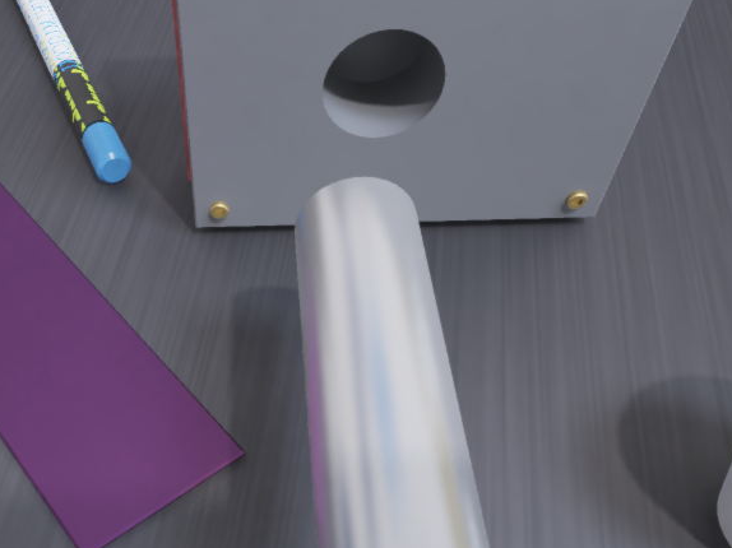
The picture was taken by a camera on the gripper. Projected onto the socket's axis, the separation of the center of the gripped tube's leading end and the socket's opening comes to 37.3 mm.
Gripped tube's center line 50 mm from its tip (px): (393, 503)
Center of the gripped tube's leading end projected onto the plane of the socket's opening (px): (340, 86)
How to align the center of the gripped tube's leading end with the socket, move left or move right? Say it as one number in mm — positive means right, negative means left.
7.4
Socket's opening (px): (382, 86)
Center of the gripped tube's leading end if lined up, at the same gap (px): (404, 228)
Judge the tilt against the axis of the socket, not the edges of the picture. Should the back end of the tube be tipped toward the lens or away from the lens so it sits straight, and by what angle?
Away from the lens, 3°
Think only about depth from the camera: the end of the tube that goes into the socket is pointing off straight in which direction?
Away from the camera
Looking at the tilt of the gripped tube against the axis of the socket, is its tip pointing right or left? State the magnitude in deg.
Left, 1°
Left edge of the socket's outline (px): (323, 100)
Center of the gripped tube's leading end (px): (354, 227)
